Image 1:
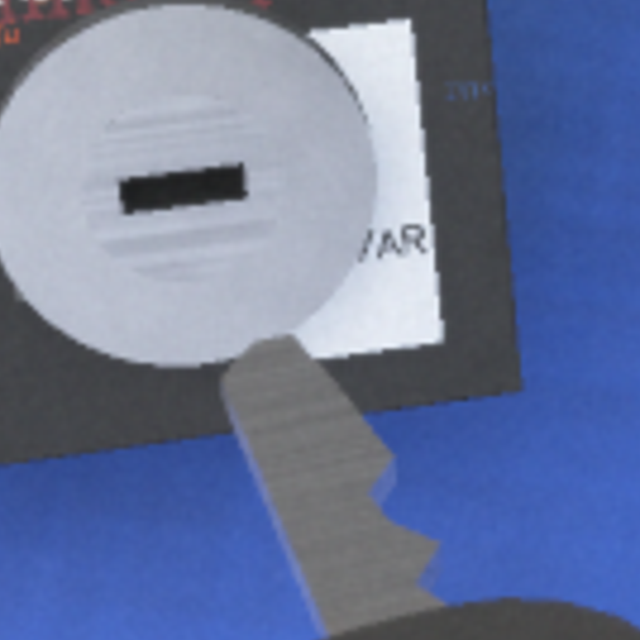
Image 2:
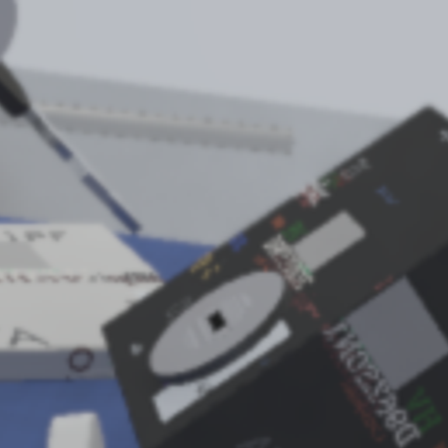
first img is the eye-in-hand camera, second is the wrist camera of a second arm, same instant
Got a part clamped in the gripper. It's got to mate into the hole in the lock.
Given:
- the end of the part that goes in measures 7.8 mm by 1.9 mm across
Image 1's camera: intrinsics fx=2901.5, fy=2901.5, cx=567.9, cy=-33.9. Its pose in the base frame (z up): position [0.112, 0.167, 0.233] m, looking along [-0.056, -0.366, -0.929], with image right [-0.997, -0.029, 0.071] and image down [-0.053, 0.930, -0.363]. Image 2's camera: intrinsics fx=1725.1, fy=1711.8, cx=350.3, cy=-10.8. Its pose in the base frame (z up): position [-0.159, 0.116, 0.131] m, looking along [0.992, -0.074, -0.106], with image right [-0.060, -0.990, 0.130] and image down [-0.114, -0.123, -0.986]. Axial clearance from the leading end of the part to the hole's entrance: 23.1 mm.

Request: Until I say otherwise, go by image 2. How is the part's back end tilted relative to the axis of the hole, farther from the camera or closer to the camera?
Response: Closer
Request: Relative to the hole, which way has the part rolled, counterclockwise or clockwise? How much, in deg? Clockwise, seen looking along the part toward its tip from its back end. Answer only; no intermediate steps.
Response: 0°
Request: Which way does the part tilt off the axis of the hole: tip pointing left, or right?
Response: Right
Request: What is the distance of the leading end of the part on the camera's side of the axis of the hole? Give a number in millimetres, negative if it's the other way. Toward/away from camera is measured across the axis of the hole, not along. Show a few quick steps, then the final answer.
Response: Image 2: tip at [137, 228], hole at [216, 321]
Image 1: tip at [274, 350], hole at [183, 188]
Let g be the gap along the axis, d the offset away from image 2's camera, and s the offset to the right in image 2
s ≈ -2.2 mm
In image 2 it looks 20.0 mm out along the axis: 0.93 g + 0.36 d = 20.0
In image 1 it looks 4.7 mm across the axis (right is positive): -1.0 d - 0.09 s = 4.7
Solving: g = 23.2 mm, d = -4.5 mm
Answer: 4.5
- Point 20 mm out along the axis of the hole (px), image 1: [193, 311]
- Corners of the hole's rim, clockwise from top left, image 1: [117, 179], [243, 162], [248, 198], [122, 215]
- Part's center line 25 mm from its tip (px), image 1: [380, 586]
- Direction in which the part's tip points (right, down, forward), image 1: [-0.32, -0.39, 0.86]
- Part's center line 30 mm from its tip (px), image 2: [20, 102]
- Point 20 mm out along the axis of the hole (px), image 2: [153, 229]
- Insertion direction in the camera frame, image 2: [0.51, 0.82, 0.25]
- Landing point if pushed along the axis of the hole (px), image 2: [211, 337]
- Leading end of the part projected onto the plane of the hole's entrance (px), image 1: [254, 206]
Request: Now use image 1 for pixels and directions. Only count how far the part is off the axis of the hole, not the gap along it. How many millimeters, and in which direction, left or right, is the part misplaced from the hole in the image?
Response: 4.7 mm, right
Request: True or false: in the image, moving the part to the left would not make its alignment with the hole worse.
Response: True
